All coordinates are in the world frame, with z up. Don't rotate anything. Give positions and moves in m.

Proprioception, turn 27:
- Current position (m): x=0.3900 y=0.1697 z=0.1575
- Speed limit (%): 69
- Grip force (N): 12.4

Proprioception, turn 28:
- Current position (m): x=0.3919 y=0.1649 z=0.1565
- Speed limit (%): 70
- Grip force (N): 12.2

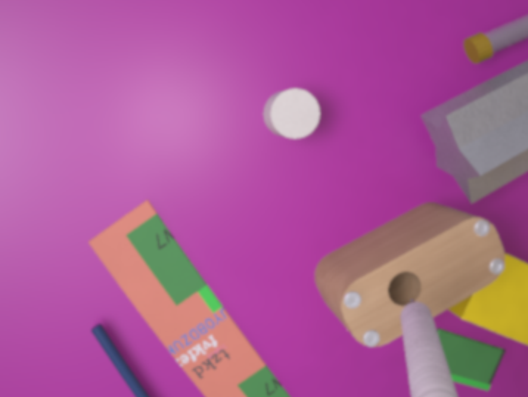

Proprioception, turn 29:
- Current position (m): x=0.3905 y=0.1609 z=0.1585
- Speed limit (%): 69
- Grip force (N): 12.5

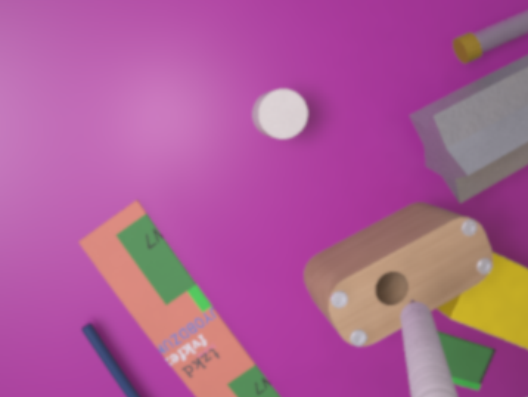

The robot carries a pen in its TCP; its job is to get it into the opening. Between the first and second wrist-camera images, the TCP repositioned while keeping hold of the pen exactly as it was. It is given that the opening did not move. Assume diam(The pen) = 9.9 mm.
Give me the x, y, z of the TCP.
x=0.3905 y=0.1609 z=0.1585
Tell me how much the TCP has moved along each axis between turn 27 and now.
x=0.0005 y=-0.0088 z=0.0010
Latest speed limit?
69%
